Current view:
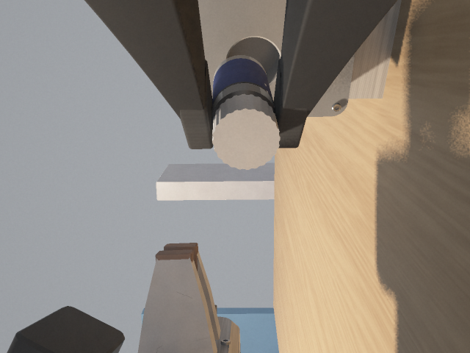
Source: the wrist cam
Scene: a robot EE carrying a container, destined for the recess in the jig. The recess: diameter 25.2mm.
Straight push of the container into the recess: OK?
No. Tilt the container's tail end 2° left and 5° farther from the camera, pivoting on its leading end. Shift the container 6 mm right and 5 mm farther from the camera. Then slide it straight in.
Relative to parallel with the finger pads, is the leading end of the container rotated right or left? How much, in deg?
2° left
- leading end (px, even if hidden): (240, 80)
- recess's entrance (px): (253, 64)
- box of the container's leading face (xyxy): [218, 58, 261, 100]
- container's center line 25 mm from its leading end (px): (242, 102)
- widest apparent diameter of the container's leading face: 43 px
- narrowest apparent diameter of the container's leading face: 42 px
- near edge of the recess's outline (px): (253, 37)
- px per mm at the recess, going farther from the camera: 2.0
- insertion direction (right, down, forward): [0.01, -0.59, 0.81]
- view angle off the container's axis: 19°
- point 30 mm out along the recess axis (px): (255, 92)
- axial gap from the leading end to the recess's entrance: 28 mm
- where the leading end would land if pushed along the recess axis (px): (240, 54)
